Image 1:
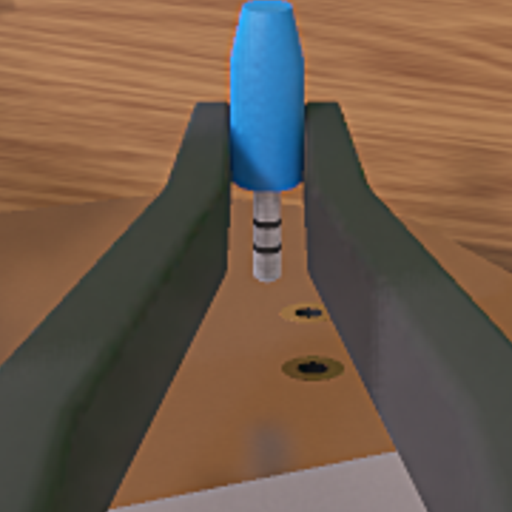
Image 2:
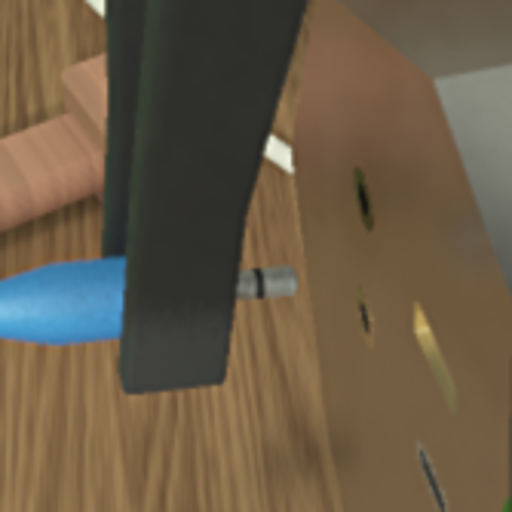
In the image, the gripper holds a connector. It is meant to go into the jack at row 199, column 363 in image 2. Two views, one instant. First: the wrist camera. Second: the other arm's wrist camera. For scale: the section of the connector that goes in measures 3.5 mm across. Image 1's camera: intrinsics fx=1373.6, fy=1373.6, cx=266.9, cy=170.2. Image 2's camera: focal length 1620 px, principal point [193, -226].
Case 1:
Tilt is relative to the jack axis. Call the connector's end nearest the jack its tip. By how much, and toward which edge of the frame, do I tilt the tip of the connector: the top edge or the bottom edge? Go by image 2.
6° toward the top edge

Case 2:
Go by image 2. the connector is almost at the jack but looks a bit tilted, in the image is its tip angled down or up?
its tip is angled down.

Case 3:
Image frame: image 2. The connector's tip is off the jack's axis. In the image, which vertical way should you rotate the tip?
Up

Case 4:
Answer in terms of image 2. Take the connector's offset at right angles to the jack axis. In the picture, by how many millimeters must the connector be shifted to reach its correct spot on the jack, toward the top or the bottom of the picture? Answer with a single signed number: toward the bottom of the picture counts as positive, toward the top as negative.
-8 mm

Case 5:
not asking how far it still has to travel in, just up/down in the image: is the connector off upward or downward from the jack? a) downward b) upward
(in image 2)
a

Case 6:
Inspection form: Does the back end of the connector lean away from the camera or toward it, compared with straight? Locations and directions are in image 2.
The back end leans 5° toward the camera.

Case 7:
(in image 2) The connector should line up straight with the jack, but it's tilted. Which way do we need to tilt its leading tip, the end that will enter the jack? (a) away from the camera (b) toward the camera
b
